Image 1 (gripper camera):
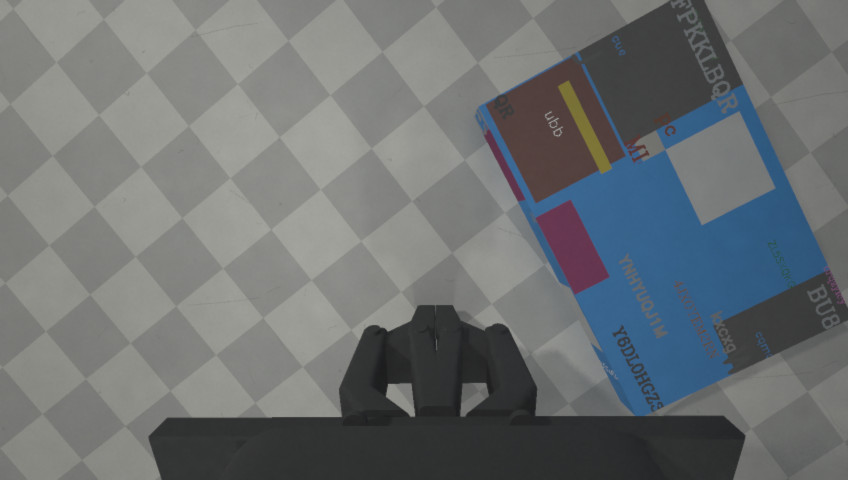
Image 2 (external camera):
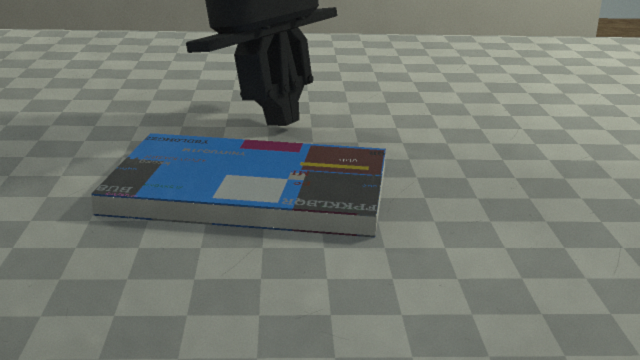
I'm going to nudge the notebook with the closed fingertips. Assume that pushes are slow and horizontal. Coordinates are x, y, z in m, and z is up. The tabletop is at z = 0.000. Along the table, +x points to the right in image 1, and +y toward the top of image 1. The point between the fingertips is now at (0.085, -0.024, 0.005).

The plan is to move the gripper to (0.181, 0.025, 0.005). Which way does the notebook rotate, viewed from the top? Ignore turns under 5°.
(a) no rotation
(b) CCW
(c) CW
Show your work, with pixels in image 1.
The push goes from (435, 322) to (691, 197).
In image 1, it goes mostly right.
The center of mass is at (655, 213).
The push's line passes through the center of mass.
Pushing right, through the center of mass, slides it with almost no turn.
Answer: a

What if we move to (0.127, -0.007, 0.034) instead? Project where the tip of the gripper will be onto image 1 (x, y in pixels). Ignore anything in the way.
(578, 299)
